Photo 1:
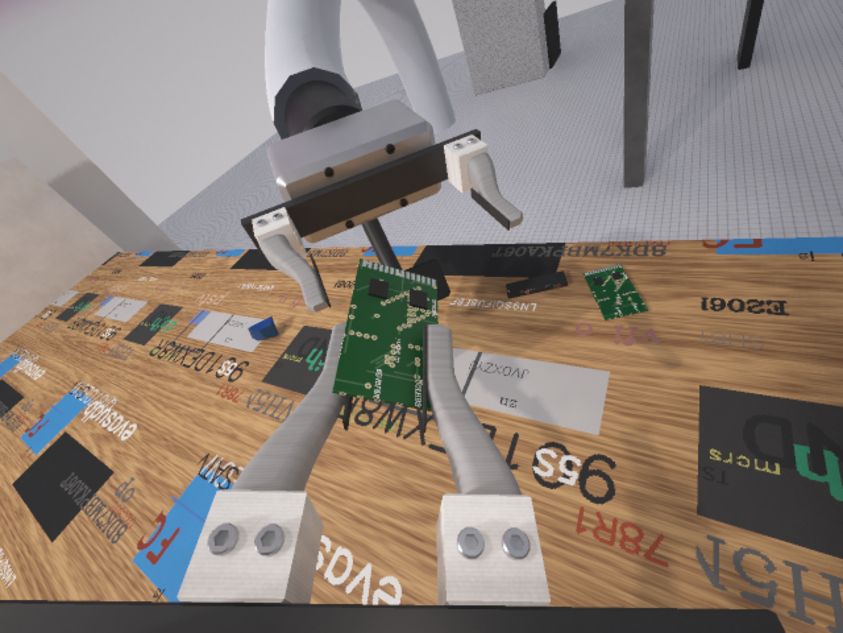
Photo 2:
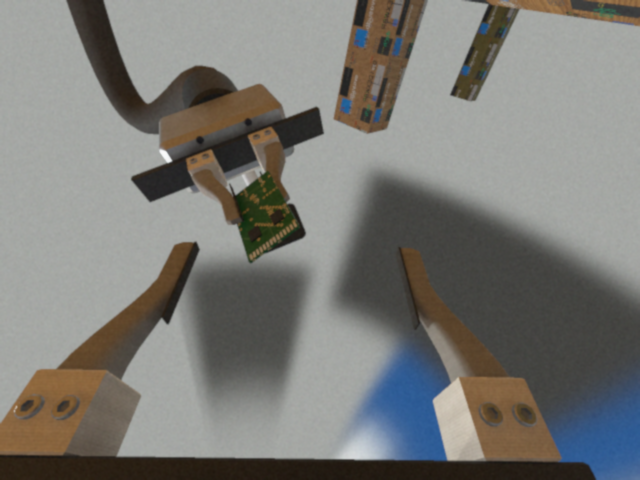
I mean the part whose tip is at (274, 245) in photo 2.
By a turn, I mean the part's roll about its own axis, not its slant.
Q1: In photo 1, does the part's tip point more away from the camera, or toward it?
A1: Away
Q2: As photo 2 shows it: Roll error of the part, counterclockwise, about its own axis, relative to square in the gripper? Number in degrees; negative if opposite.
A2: 18
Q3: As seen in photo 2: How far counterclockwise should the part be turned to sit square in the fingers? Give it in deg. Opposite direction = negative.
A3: -18
